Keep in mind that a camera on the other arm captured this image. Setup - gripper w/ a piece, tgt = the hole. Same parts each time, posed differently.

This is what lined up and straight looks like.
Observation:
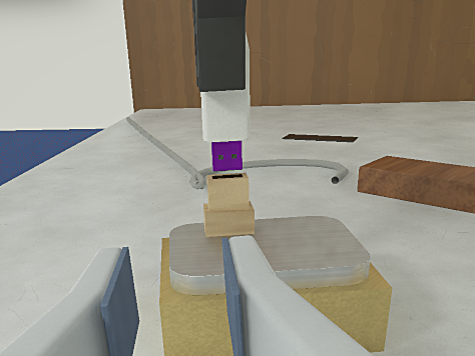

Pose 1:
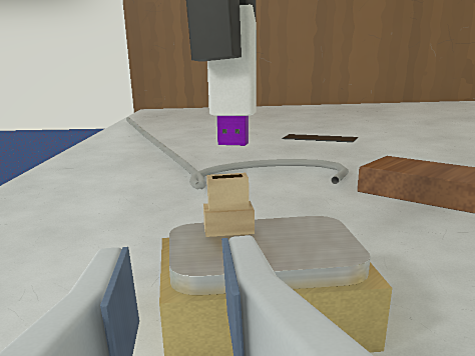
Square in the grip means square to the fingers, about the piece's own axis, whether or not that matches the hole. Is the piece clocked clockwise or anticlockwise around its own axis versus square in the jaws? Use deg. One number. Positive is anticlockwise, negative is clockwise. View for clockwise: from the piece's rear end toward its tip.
0.2
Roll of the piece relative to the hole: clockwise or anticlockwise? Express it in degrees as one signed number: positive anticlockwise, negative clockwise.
-25.3

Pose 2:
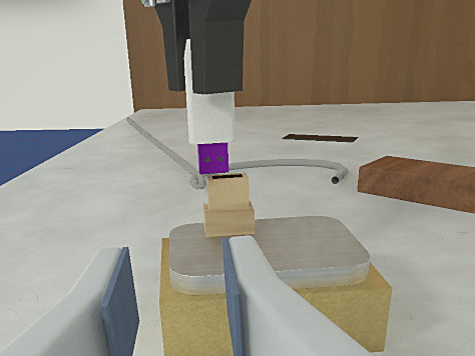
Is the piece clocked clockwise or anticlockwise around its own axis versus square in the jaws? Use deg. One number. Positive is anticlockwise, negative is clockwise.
-21.6
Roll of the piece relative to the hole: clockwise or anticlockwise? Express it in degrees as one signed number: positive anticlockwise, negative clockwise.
3.3

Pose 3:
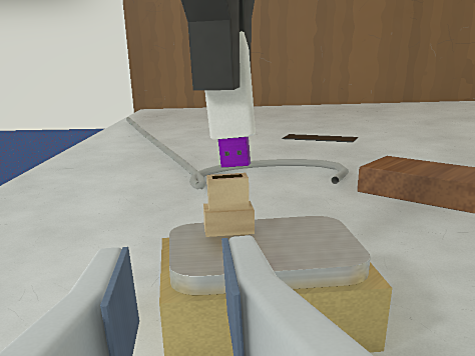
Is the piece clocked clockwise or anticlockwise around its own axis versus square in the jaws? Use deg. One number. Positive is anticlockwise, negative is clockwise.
0.1
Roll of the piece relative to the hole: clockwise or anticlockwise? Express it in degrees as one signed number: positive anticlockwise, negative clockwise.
-21.4

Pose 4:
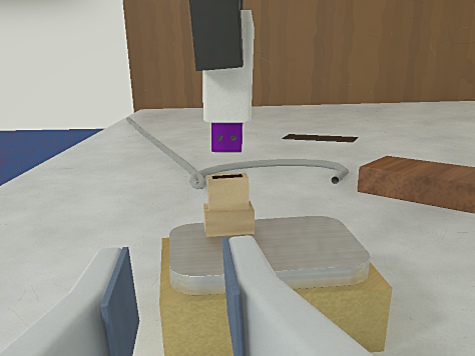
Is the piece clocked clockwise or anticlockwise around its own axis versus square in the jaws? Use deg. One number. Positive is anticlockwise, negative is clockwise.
0.0
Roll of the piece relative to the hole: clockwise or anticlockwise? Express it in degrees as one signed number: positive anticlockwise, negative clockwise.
-10.0

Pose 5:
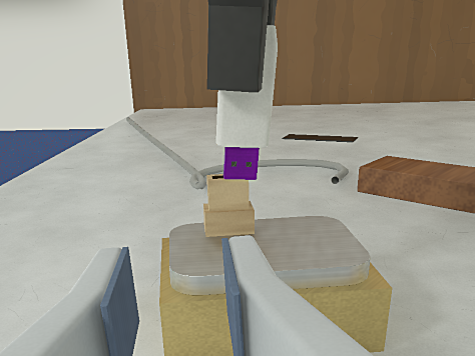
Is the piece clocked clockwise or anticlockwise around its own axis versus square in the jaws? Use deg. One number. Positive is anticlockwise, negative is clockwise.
14.5
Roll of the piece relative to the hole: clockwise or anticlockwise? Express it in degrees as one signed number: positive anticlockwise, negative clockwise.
-1.7

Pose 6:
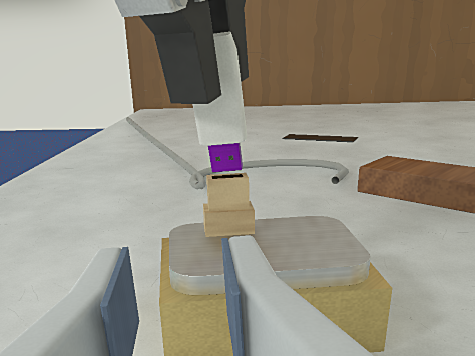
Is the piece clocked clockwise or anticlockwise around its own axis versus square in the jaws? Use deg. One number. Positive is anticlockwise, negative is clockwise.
20.1
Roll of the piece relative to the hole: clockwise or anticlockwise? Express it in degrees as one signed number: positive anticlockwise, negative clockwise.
-14.7

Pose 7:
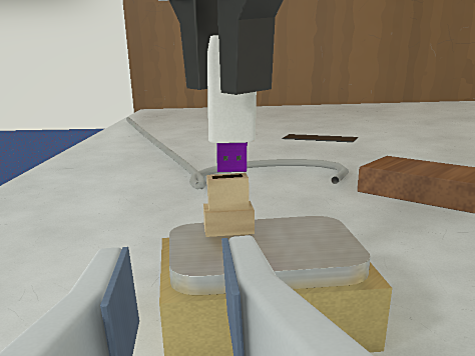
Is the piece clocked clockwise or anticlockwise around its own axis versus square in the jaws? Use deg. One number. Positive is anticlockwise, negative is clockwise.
-30.9
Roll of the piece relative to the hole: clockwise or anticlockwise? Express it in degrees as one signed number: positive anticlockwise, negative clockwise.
-0.8
